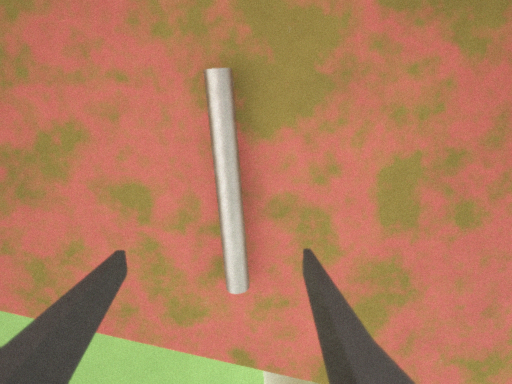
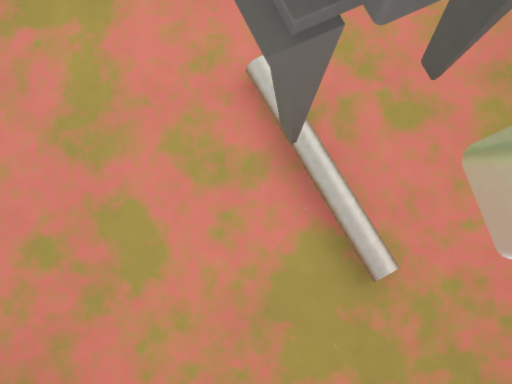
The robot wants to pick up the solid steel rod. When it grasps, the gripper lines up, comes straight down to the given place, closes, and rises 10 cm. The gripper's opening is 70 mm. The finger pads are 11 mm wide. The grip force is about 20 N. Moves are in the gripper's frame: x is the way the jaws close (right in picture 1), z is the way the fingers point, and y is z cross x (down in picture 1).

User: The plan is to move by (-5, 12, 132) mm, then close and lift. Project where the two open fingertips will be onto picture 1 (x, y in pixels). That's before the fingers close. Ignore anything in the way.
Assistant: (178, 190) and (269, 189)

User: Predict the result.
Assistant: It's held firmly, and lifts cleanly.
